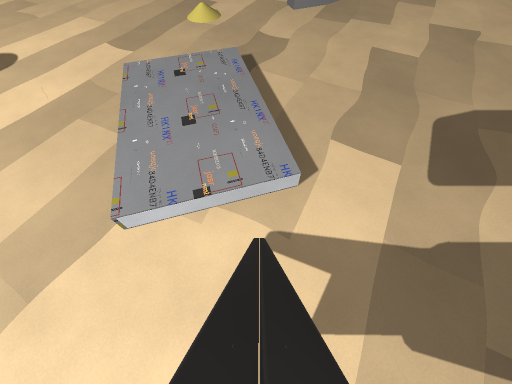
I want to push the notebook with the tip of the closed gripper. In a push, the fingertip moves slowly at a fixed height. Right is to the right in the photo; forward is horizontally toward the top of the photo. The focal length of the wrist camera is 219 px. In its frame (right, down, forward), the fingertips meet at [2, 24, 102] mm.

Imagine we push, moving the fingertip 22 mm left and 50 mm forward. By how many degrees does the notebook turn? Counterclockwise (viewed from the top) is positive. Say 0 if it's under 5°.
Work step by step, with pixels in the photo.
The push goes from [259, 242] to [220, 161].
In the photo, it goes mostly up.
The center of mass is at [195, 113].
The push's line passes through the center of mass.
Pushing up, through the center of mass, slides it with almost no turn.
Answer: 0

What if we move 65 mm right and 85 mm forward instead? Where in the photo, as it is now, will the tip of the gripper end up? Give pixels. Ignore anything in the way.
[354, 121]

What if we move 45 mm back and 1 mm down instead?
[260, 364]
